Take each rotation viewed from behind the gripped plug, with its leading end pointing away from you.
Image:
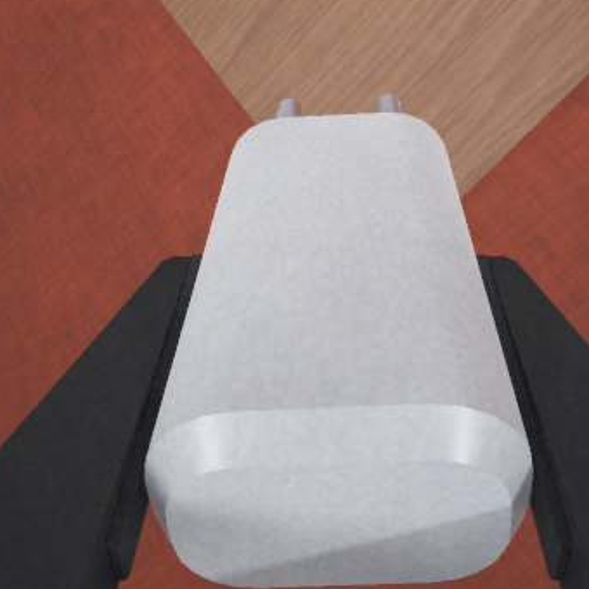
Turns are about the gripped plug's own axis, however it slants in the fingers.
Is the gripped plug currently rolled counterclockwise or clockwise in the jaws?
counterclockwise

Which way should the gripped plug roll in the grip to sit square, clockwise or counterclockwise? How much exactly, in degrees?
clockwise, 3 degrees
